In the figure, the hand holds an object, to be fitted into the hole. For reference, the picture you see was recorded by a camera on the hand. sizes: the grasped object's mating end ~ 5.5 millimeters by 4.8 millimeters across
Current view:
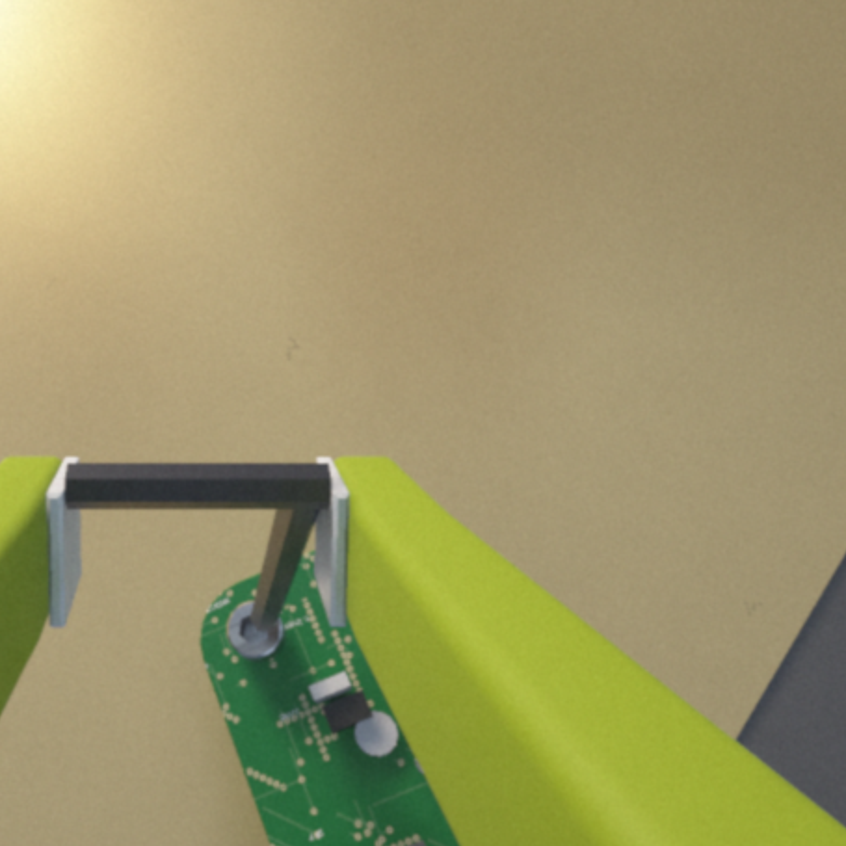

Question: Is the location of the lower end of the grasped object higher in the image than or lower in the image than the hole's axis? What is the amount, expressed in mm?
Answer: Higher, 1.0 mm
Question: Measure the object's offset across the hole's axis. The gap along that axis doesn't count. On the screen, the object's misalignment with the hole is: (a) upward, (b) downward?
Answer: (a) upward
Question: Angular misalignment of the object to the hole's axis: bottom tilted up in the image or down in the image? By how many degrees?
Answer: Down, 1.4°
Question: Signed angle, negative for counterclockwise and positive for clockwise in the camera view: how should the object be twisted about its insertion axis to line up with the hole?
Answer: -20.4°
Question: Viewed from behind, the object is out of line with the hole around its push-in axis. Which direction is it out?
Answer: Clockwise
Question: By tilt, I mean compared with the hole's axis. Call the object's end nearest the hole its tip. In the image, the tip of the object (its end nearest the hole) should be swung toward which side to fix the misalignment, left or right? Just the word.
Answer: right
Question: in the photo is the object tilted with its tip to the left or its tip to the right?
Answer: left
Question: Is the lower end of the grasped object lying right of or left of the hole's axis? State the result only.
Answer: Right
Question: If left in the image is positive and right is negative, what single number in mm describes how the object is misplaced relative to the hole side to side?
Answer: -2.5 mm
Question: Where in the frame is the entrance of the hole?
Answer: (254, 628)
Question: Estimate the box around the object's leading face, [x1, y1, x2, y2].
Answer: [250, 606, 277, 631]
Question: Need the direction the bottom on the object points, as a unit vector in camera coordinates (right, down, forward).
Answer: [-0.01, 0.42, 0.91]
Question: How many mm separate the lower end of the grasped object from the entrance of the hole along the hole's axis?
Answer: Unclear from nearly end-on: roughly 0 to 17 mm. A side view would help.
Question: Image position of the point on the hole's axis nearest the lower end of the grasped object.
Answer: (250, 624)
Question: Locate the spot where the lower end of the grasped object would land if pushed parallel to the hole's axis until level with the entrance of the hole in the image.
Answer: (267, 623)
